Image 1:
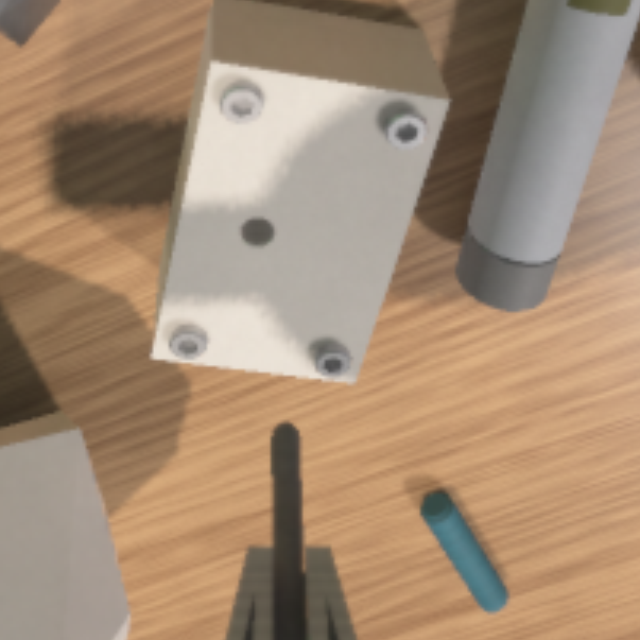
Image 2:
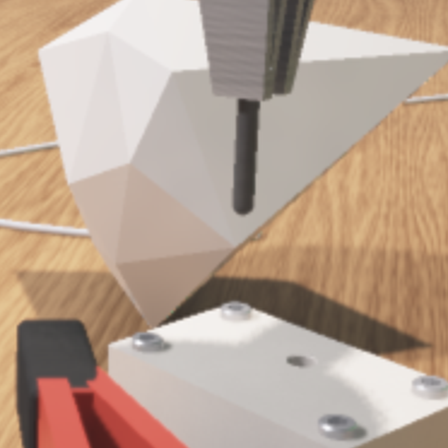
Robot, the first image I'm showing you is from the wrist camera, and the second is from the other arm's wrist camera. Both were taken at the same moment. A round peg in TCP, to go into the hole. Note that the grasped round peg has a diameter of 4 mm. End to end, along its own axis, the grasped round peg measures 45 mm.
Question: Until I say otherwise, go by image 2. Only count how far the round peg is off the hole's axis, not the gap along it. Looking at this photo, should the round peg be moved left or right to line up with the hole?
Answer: It should be moved right.

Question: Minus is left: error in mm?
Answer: -12.5 mm

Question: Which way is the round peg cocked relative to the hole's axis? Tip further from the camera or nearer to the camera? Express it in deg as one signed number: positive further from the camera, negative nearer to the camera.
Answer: -2

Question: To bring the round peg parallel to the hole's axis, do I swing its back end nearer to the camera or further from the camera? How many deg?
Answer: Nearer, 2 deg

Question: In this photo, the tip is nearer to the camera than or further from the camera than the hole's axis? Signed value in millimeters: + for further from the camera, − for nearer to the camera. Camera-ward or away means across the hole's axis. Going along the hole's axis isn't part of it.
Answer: 3.5
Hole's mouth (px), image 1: [256, 232]
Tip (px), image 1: [285, 426]
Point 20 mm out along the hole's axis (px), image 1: [260, 320]
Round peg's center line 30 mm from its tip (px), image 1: [289, 633]
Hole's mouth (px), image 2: [302, 360]
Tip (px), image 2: [242, 214]
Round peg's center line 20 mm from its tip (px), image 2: [248, 109]
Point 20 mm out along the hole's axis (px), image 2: [308, 262]
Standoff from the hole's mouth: 27.8 mm
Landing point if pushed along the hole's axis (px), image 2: [235, 349]
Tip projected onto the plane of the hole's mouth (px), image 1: [276, 293]

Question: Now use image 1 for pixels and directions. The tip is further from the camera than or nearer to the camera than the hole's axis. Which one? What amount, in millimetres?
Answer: Further, 12.7 mm

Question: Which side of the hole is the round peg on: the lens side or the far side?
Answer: the far side

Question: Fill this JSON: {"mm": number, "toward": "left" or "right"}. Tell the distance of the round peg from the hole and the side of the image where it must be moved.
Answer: {"mm": 2.6, "toward": "left"}

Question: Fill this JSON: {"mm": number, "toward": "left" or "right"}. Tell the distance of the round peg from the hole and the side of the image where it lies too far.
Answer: {"mm": 2.6, "toward": "right"}

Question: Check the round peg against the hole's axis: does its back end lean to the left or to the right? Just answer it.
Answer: Left

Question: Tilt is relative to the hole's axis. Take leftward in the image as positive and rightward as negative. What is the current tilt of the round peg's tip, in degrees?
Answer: -2°
